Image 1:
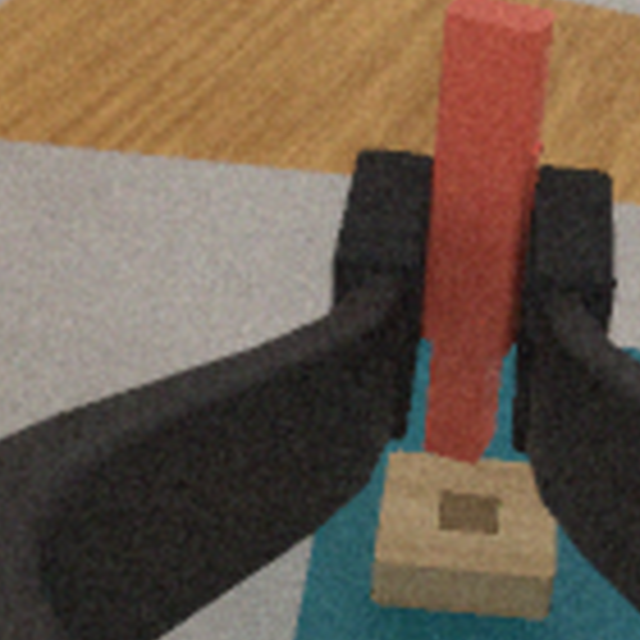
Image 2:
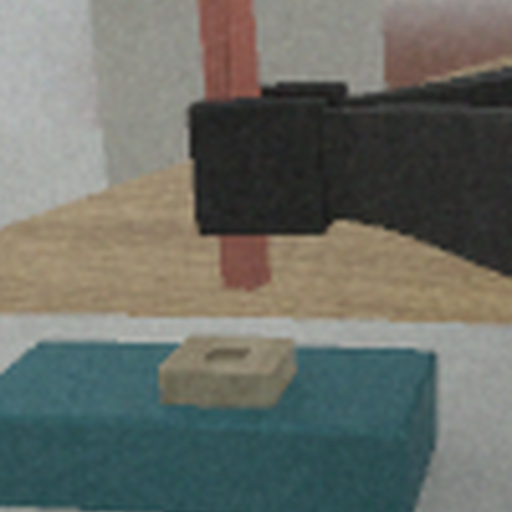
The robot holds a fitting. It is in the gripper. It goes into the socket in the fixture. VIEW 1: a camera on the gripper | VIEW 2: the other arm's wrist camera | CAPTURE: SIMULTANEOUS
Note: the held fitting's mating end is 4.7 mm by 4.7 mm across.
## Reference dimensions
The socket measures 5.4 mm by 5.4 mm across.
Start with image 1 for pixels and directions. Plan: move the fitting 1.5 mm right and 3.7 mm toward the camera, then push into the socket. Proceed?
Not yet. That move goes the wrong way. Turn the fitting 17 degrees counterclockwise, as seen from its rear end. Move the fitting 1.5 mm right and 3.7 mm away from the camera. Then slide it straight in.
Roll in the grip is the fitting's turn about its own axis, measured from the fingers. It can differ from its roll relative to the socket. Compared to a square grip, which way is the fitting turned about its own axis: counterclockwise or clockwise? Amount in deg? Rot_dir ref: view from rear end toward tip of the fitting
Unclear from this view: somewhere between 28 degrees clockwise and 4 degrees counterclockwise. A closer look or another angle would help.
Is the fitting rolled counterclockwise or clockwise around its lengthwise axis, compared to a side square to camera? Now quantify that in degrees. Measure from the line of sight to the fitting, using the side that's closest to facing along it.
Can't tell exactly from this view: somewhere between 32 degrees clockwise and 0 degrees. A closer look or another angle would help.
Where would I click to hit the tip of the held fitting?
(459, 444)
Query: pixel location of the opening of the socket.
(469, 511)
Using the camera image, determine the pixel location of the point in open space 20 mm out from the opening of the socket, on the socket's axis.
(489, 325)
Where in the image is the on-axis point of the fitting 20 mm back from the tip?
(478, 240)
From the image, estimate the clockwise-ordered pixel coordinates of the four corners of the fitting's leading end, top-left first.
(442, 421), (494, 436), (475, 467), (423, 452)
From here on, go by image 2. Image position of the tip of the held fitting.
(246, 285)
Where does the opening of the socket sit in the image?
(227, 353)
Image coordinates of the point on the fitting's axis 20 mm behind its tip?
(236, 137)
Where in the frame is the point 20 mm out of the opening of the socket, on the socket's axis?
(217, 211)
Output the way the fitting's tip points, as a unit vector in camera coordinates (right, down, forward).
[0.09, 0.89, 0.44]
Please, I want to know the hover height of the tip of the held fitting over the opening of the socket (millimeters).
10.2 mm
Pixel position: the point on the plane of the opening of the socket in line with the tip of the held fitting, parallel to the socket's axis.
(251, 357)
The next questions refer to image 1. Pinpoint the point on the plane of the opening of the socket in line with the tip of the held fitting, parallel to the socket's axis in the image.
(449, 536)
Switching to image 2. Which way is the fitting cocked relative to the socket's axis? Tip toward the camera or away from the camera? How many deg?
0 degrees
